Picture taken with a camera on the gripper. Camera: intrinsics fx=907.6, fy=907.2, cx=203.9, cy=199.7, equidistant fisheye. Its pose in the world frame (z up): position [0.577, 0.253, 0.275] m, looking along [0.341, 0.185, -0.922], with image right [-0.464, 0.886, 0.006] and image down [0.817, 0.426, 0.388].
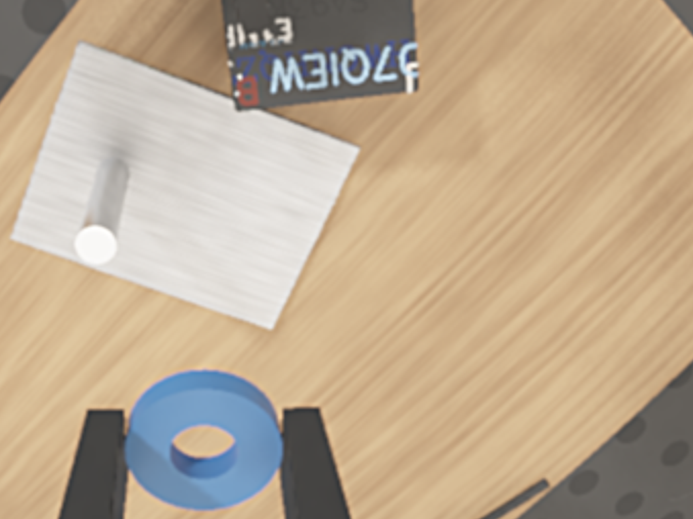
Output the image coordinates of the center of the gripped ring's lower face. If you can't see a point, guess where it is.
(203, 431)
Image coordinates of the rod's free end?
(95, 245)
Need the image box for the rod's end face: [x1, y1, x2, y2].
[75, 227, 115, 263]
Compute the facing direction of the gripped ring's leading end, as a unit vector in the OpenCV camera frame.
[-0.01, -0.38, 0.92]
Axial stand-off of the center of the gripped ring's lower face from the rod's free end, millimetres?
75.8 mm
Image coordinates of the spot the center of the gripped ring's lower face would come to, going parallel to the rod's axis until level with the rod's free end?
(202, 259)
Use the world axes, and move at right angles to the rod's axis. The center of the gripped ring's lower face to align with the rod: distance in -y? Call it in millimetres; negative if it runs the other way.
27.1
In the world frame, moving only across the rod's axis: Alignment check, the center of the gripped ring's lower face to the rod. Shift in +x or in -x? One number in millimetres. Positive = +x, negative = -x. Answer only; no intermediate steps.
9.6
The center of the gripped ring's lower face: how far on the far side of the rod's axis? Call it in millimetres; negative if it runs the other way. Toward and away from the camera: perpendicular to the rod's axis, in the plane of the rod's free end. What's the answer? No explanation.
0.5
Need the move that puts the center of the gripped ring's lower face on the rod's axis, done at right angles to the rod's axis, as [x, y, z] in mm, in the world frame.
[9.6, -27.1, 0.0]
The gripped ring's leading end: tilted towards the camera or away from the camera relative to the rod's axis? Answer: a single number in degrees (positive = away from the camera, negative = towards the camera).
0
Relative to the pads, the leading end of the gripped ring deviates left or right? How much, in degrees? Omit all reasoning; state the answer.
0°
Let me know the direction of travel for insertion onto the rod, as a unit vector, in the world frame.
[0.00, 0.00, -1.00]
